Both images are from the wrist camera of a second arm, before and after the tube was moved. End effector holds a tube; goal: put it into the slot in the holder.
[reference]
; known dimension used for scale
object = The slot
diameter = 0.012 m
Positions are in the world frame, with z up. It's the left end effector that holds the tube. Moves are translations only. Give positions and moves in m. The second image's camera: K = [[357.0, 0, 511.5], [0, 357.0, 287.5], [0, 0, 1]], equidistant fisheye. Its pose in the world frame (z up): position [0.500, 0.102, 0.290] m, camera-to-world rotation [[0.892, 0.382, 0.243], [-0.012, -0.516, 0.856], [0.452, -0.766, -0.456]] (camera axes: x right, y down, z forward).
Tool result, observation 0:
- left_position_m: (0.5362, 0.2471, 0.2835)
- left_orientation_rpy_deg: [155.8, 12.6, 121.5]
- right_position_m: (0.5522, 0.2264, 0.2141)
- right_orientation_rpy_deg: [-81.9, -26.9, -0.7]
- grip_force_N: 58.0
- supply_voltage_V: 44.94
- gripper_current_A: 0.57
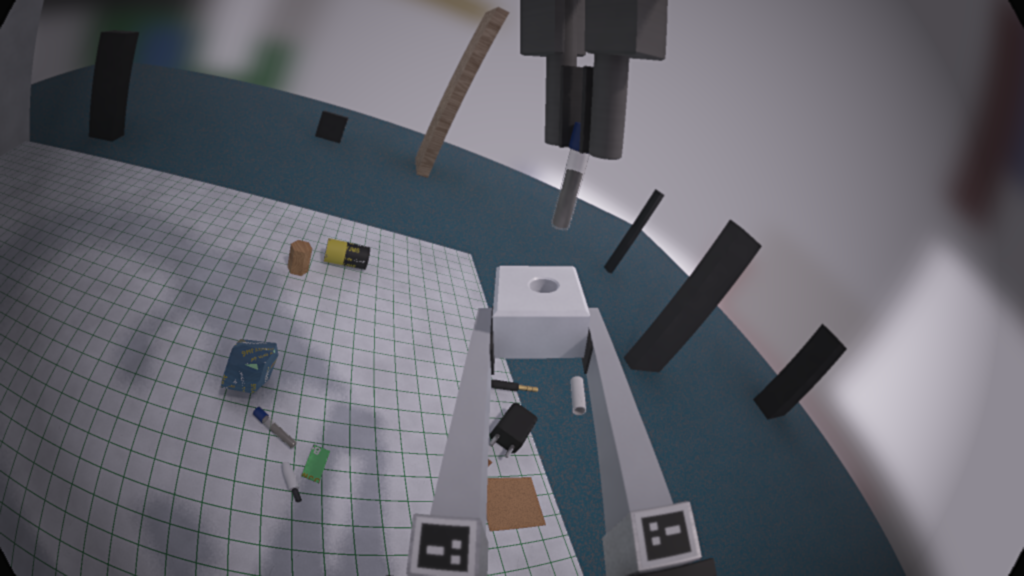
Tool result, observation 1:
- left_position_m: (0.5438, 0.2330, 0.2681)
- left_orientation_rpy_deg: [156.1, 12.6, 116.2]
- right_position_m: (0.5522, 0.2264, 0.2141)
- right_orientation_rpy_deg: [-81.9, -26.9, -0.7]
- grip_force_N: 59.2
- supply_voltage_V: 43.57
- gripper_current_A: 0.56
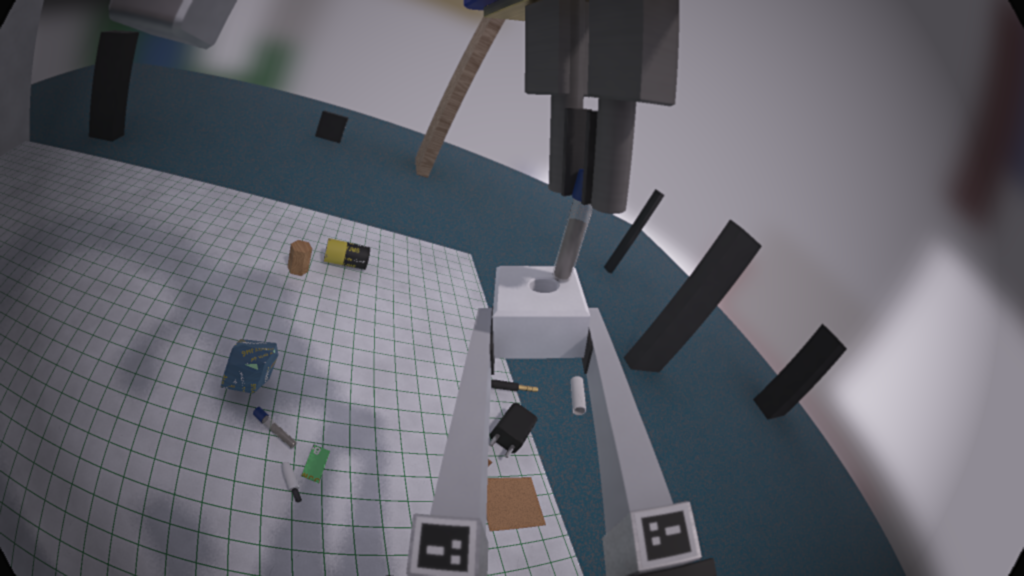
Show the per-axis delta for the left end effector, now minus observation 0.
(0.0076, -0.0141, -0.0154)

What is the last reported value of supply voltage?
43.57 V

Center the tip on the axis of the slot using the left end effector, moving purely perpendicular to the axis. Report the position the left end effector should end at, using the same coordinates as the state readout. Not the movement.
(0.5368, 0.2286, 0.2646)
